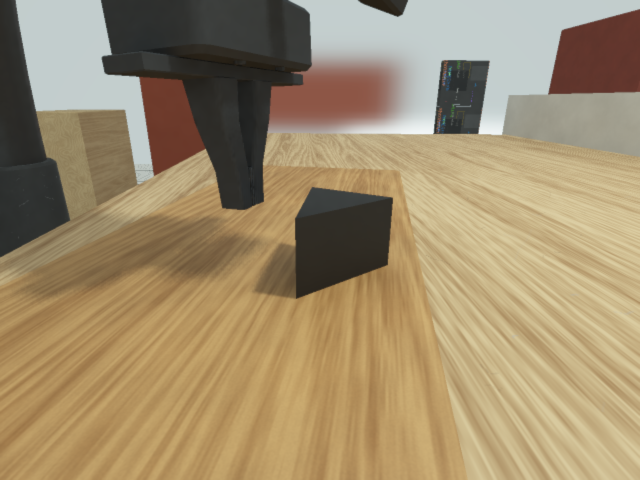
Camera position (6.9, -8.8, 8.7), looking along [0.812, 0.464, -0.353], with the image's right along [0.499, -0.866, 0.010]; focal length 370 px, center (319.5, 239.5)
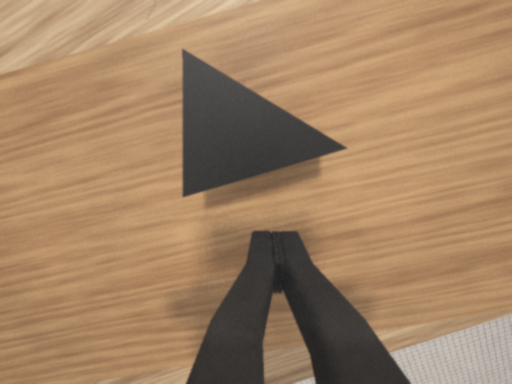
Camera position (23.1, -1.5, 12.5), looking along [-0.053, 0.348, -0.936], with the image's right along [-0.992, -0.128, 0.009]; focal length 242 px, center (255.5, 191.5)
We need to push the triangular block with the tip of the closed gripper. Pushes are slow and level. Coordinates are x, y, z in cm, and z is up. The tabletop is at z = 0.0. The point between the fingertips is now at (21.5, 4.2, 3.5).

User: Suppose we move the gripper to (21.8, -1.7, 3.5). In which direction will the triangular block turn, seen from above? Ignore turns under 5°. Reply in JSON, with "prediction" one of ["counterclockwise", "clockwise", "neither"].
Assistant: {"prediction": "counterclockwise"}

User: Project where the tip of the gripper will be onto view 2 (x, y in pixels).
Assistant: (294, 98)

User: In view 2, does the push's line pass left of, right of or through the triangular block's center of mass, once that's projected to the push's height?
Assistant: Right of it

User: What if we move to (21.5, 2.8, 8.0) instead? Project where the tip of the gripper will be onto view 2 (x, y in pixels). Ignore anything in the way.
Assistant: (299, 299)

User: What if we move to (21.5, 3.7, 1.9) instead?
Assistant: (273, 217)

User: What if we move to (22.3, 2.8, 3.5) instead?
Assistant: (260, 213)

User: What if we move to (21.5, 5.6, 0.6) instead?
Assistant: (266, 237)

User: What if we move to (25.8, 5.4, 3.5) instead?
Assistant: (174, 259)

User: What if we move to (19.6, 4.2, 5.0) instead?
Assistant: (328, 272)

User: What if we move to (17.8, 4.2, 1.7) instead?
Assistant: (344, 233)
